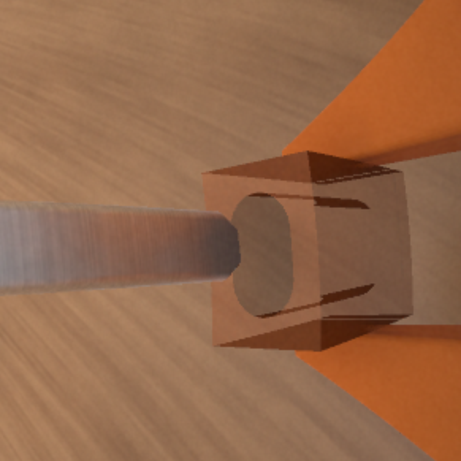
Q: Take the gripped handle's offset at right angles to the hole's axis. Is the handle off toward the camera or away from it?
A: away

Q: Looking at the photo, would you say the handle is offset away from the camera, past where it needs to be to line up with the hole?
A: Yes

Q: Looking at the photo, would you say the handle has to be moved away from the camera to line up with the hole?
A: No

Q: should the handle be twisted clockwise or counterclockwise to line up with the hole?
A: clockwise

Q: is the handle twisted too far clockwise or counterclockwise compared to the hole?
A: counterclockwise

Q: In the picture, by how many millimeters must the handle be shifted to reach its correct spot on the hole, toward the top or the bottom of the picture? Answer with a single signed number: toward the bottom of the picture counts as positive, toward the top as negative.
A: +1.4 mm

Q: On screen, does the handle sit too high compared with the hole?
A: Yes

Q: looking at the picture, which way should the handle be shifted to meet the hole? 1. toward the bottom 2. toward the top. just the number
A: 1

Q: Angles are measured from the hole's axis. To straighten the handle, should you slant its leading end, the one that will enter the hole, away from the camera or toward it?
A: toward
